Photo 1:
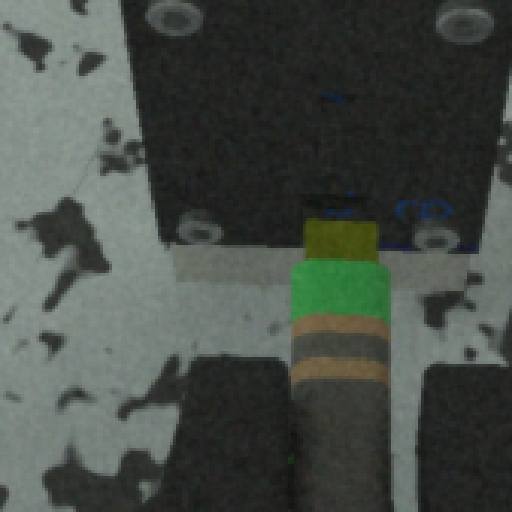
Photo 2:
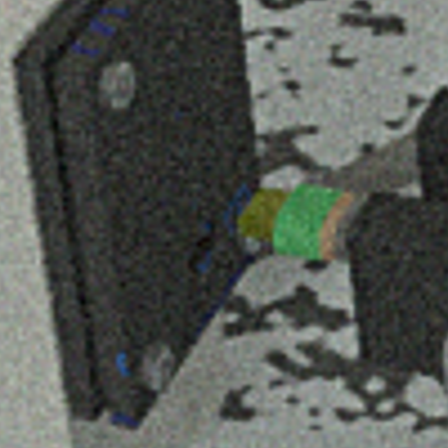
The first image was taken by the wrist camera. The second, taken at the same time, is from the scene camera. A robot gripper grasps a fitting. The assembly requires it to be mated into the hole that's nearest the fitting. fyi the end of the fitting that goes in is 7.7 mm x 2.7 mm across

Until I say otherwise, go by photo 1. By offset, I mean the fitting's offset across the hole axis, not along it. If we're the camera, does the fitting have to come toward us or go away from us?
away from us
